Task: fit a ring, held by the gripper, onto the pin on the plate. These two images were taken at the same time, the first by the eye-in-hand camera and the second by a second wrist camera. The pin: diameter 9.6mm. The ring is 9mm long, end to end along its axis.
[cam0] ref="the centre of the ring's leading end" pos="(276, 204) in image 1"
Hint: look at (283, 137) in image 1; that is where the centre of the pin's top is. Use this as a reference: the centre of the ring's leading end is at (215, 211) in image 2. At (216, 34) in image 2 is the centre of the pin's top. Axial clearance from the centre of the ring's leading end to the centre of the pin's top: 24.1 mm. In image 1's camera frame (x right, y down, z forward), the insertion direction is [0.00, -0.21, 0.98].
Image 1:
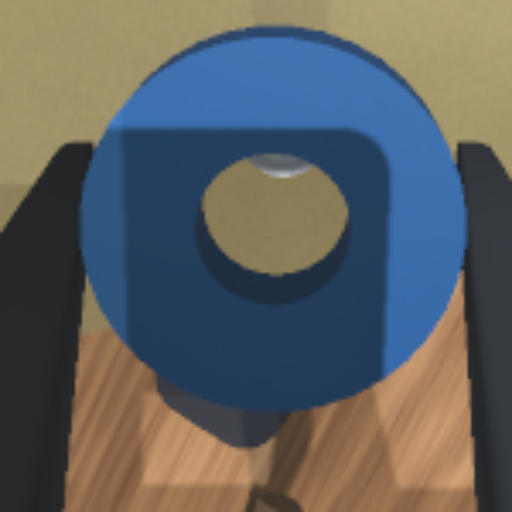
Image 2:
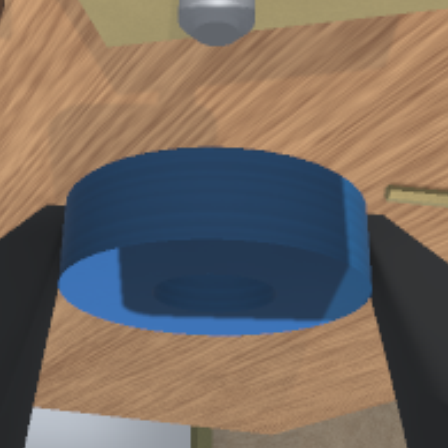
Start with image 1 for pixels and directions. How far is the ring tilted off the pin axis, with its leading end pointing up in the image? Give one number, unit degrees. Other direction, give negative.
0.0

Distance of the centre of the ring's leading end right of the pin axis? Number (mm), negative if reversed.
-0.1

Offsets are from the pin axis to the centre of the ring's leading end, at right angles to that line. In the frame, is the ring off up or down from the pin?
down

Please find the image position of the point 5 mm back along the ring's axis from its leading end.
(274, 217)

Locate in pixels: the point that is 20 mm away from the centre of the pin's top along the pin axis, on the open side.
(278, 177)

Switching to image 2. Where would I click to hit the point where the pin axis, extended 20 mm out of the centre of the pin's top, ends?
(214, 183)

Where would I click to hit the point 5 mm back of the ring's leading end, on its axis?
(214, 254)

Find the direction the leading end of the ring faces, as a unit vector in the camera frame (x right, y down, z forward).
[0.02, -0.88, 0.47]

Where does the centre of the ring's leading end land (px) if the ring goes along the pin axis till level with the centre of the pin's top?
(217, 27)

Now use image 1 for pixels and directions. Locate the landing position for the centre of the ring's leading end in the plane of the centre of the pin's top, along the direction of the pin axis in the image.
(282, 152)
